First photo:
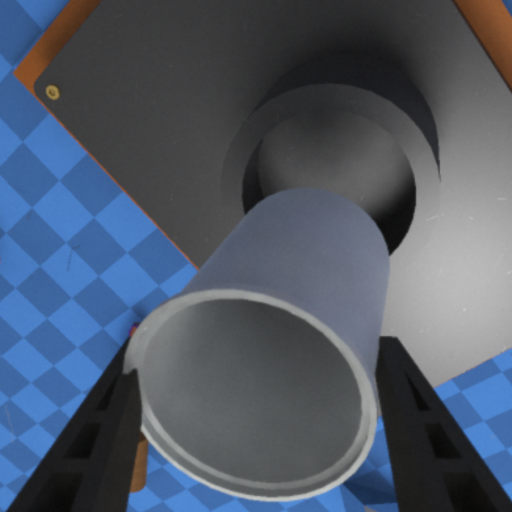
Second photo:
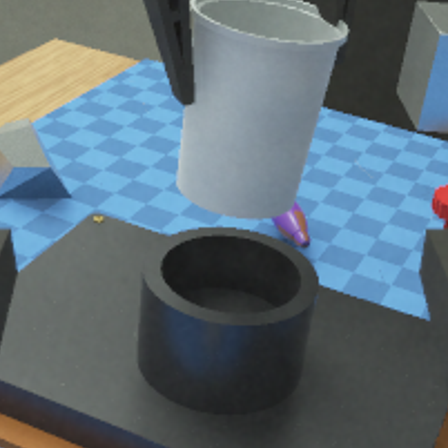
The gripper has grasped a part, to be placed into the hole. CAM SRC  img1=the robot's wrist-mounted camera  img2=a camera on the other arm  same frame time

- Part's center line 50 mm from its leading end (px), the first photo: (246,403)
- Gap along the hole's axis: 26 mm
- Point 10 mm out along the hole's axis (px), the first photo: (322,216)
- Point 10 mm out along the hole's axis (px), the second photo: (234,243)
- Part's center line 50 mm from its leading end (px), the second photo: (269,18)
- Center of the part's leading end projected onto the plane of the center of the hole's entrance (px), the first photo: (323,219)
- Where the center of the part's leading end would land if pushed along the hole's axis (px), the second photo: (226,263)
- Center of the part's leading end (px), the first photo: (309,265)
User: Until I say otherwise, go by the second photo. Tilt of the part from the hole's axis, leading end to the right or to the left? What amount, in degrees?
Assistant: Left, 3°
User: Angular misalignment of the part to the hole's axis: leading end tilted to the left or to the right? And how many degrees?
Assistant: Left, 3°
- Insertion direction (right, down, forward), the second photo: [-0.10, 0.82, 0.56]
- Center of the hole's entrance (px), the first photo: (327,200)
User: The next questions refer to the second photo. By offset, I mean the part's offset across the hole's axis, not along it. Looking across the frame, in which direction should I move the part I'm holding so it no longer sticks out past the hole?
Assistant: To the right.
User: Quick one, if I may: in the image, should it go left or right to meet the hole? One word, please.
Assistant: right
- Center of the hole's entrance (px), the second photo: (231,272)
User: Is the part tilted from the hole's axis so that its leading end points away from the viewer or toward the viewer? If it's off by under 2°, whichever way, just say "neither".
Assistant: neither
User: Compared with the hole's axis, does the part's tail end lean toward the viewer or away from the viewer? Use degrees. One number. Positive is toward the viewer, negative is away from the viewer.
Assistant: -1
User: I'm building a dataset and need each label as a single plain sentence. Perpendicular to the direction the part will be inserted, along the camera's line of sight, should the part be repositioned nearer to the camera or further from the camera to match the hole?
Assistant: It should be repositioned nearer to the camera.
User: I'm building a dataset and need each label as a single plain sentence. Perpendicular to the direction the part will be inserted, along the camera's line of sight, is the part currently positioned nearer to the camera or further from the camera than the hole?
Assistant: It is positioned further from the camera.
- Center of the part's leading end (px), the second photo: (236,189)
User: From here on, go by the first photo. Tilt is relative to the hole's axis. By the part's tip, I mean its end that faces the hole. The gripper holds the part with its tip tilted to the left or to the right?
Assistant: The tip is tilted to the right.
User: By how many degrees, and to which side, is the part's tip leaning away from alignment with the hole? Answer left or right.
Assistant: 4 degrees, right
